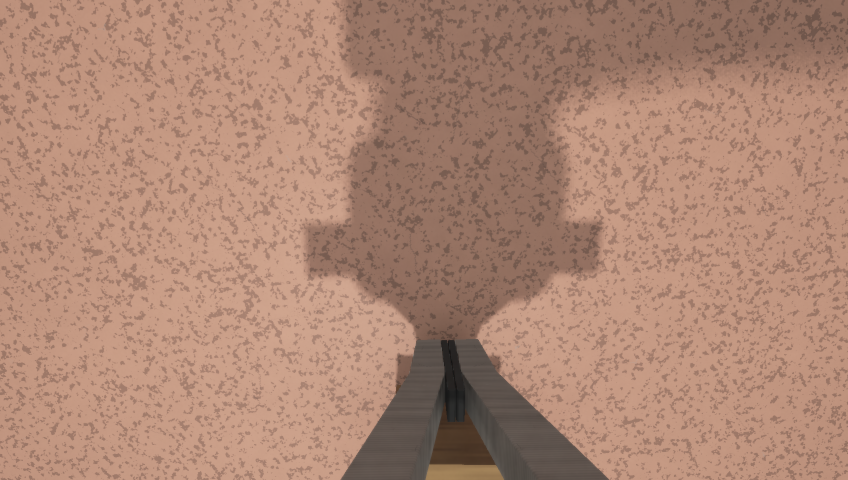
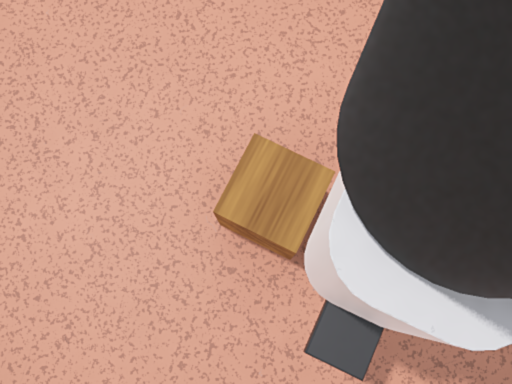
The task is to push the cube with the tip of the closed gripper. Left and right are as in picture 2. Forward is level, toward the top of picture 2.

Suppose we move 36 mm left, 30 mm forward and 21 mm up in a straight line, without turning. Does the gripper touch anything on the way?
Yes.
